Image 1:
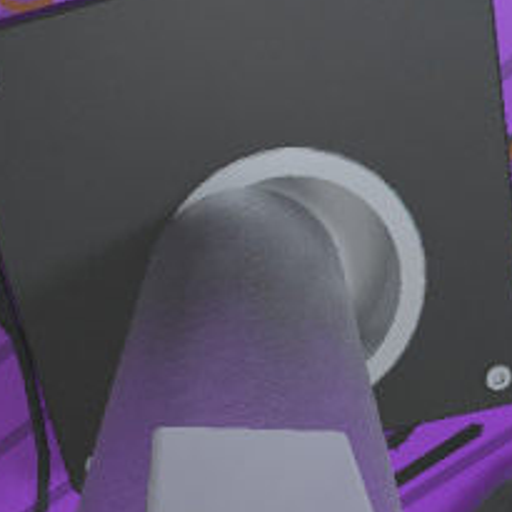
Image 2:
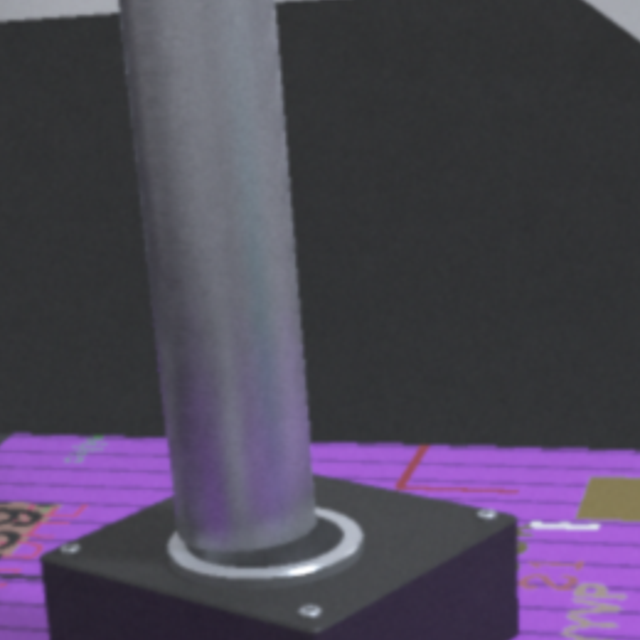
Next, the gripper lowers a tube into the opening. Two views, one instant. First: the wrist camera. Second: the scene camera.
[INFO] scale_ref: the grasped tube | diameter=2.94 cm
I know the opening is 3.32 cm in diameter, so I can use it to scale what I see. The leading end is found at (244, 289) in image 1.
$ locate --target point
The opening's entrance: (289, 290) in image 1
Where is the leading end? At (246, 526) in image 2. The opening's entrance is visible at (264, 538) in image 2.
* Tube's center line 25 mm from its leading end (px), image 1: (242, 341)
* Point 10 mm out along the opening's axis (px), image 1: (293, 309)
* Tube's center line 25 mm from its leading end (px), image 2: (235, 411)
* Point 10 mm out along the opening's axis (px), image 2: (261, 493)
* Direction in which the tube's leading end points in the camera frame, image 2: [0.10, 0.92, 0.39]
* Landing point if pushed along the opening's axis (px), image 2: (246, 529)
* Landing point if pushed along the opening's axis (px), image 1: (243, 287)
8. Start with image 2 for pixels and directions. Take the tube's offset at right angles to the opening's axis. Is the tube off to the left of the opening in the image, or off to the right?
It's off to the left.
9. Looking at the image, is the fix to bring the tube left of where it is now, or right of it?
The fix is to bring it right.
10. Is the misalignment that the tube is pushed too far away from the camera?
Yes
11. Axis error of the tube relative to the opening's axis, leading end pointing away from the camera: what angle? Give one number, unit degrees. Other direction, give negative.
-2
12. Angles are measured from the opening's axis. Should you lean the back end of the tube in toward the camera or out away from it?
toward
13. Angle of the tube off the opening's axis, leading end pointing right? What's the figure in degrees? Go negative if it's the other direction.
1
